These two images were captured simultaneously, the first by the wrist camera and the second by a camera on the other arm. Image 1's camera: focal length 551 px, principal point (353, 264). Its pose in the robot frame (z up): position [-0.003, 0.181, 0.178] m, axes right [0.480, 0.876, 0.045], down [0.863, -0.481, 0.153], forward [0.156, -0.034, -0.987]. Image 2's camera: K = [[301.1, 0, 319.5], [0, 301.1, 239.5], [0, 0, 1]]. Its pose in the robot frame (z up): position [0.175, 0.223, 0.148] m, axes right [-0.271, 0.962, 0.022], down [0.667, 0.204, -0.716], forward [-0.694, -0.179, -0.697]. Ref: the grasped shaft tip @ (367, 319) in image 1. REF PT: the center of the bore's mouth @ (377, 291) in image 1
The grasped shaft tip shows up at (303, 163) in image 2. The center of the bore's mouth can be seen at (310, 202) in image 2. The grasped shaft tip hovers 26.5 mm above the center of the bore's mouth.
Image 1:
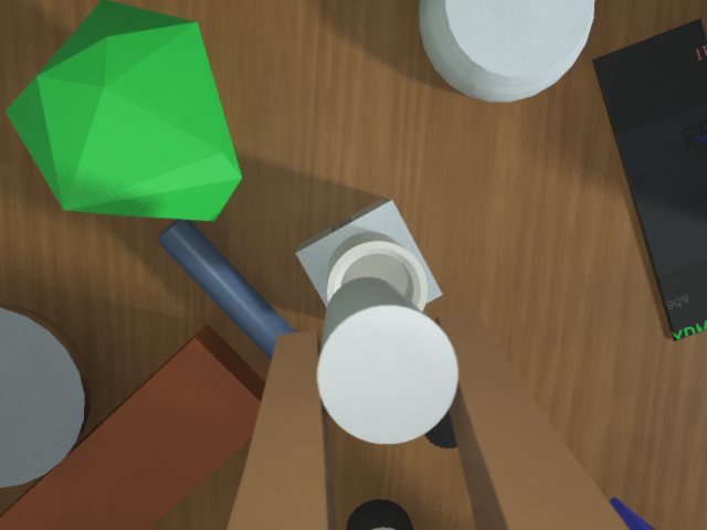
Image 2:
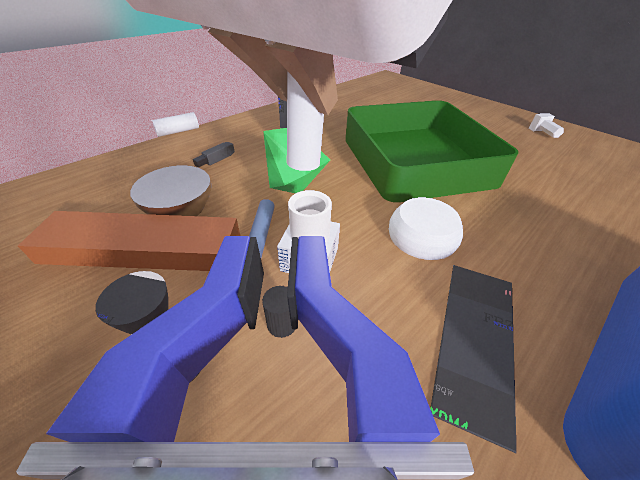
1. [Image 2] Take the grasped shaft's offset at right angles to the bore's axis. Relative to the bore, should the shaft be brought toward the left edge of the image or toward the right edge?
It should be brought toward the right edge.
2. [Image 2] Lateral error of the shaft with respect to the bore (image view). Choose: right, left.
Left
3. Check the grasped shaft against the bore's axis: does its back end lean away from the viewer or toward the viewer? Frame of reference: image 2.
away
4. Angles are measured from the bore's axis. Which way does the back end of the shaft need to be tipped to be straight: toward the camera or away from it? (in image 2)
The back end needs to be tipped toward the camera.
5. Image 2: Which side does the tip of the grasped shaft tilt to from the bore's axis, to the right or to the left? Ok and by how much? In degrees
3 degrees left
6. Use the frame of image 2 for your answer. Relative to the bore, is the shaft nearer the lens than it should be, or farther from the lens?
Farther
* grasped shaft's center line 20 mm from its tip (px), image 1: (373, 336)
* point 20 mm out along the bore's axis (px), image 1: (385, 308)
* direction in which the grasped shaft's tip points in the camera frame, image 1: [-0.03, -0.06, 1.00]
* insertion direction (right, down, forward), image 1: [-0.05, -0.15, 0.99]
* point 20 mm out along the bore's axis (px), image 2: (309, 175)
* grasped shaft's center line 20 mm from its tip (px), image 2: (304, 127)
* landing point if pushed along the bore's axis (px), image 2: (303, 200)
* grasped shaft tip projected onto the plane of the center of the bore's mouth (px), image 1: (360, 294)
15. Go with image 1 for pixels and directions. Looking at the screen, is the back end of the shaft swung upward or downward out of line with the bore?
upward
